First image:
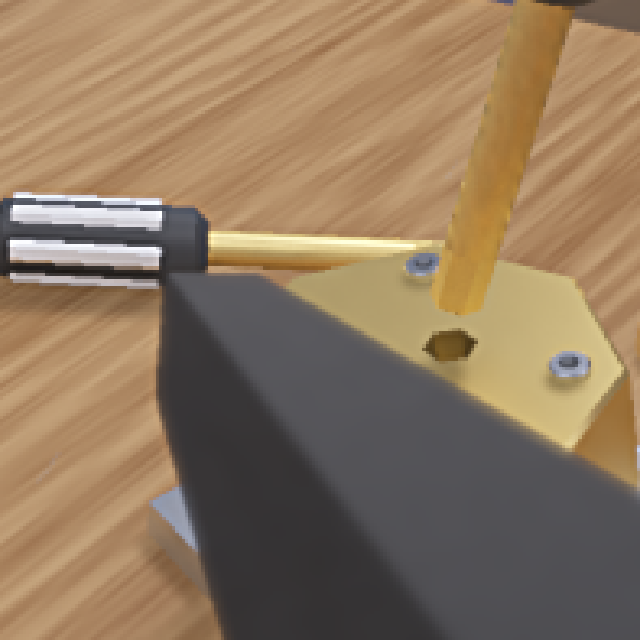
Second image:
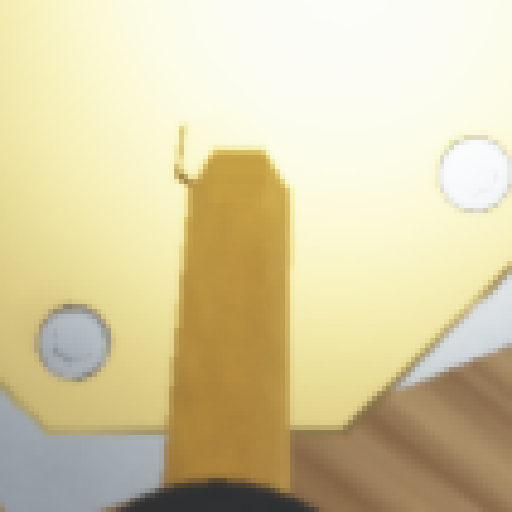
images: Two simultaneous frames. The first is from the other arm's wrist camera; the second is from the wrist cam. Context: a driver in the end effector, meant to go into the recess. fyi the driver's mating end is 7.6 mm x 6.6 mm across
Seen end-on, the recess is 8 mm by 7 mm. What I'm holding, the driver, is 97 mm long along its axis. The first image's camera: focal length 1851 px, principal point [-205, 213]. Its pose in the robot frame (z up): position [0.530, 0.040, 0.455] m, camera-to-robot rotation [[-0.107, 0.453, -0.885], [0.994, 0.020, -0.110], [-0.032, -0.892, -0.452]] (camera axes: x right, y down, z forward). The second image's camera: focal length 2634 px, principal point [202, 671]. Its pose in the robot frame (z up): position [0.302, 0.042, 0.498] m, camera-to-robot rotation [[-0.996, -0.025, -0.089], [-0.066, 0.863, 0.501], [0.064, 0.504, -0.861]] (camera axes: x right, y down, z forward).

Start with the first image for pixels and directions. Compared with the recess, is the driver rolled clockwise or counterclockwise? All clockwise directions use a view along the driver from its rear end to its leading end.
clockwise

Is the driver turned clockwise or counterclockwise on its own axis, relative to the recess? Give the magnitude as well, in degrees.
clockwise, 23°

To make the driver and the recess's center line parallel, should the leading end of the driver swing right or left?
right

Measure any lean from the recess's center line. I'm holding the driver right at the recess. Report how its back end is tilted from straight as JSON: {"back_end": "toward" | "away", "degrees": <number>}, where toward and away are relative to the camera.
{"back_end": "away", "degrees": 5}

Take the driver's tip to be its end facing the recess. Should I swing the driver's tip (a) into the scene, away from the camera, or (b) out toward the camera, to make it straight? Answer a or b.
a

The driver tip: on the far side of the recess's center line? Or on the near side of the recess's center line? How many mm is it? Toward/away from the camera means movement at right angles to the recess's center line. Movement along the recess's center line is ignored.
far side, 1.8 mm

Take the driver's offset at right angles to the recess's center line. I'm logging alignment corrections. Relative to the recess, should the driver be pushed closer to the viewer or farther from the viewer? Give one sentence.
It should be pushed closer to the viewer.
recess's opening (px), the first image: [450, 345]
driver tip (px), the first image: [454, 303]
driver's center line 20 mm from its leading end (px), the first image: [489, 189]
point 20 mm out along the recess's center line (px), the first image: [433, 239]
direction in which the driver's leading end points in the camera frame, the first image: [-0.06, 0.84, 0.54]
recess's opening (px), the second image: [222, 156]
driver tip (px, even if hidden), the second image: [239, 187]
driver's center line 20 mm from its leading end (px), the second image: [233, 318]
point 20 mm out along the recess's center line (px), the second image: [209, 175]
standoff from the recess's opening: 6.4 mm
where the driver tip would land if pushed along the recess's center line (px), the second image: [242, 181]
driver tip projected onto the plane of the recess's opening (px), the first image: [459, 336]
